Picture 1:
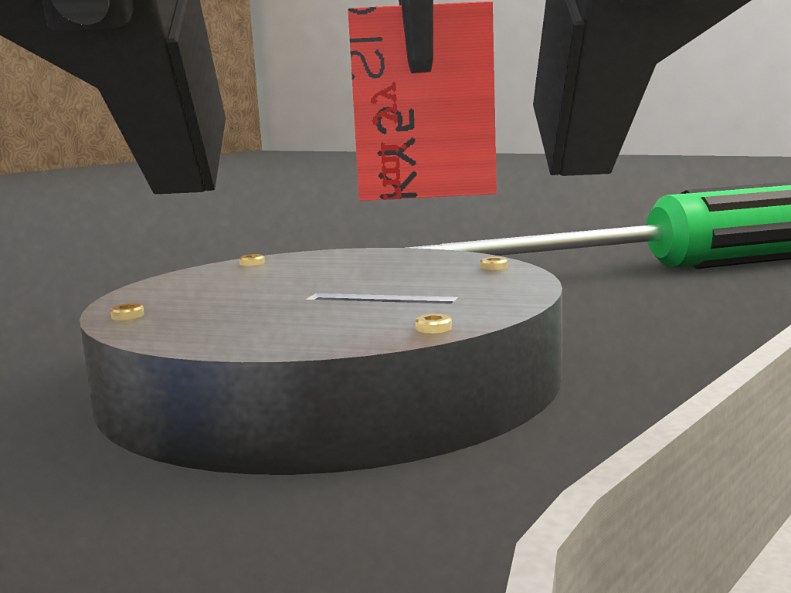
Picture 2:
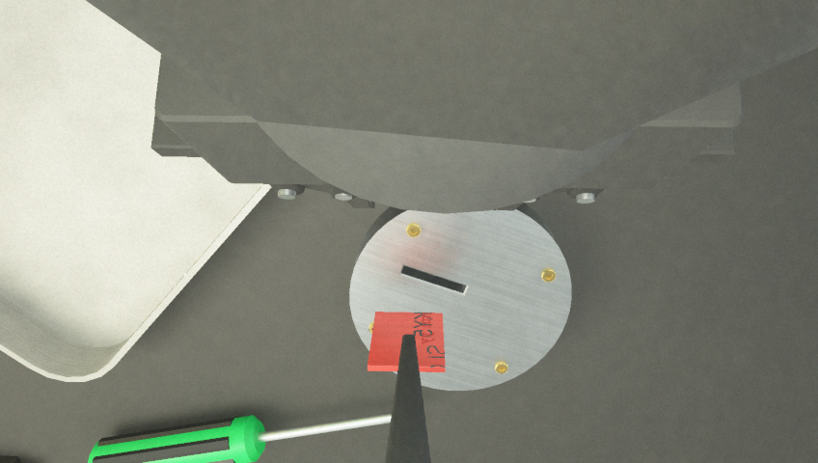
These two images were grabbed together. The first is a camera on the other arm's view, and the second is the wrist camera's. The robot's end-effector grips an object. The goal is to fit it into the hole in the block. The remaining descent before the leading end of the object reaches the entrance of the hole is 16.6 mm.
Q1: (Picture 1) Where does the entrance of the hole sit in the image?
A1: (380, 298)
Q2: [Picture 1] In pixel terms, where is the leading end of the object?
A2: (427, 197)
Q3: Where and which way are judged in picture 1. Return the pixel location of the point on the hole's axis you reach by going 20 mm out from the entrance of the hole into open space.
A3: (374, 183)
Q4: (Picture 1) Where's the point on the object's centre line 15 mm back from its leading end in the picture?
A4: (424, 109)
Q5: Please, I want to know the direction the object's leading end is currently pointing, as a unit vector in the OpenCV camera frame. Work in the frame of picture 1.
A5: [0.05, 0.97, 0.23]
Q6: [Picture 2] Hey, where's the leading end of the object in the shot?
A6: (408, 314)
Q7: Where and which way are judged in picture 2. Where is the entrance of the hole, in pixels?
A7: (433, 280)
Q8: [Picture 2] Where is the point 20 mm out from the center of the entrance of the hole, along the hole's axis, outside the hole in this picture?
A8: (434, 307)
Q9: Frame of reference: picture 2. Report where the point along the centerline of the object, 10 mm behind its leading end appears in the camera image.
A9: (408, 329)
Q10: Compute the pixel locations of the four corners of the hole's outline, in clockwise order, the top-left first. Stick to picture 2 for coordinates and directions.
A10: (404, 266), (466, 286), (463, 294), (401, 273)
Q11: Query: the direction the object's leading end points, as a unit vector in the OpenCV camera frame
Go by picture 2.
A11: [0.03, -0.40, 0.92]
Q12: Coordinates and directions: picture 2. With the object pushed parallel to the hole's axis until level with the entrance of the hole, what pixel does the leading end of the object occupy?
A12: (409, 291)
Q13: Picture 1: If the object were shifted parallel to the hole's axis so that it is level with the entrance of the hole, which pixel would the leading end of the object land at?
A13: (431, 289)
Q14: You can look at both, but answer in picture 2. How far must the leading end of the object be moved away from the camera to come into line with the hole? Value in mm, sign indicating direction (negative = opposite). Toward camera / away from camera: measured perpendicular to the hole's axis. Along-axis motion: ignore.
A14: -5
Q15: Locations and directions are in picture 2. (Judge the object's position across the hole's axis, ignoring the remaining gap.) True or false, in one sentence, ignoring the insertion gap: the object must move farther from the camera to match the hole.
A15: False, it must not move farther from the camera.
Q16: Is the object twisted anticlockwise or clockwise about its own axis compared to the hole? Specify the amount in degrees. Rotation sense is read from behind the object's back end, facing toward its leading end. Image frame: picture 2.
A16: 19.1° anticlockwise
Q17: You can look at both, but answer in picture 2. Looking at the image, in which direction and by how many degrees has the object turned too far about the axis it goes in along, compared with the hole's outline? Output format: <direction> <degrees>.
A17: counterclockwise 19.1
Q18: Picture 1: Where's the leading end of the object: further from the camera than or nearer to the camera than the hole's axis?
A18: Further
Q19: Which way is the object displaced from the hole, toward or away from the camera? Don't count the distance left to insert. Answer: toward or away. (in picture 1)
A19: away
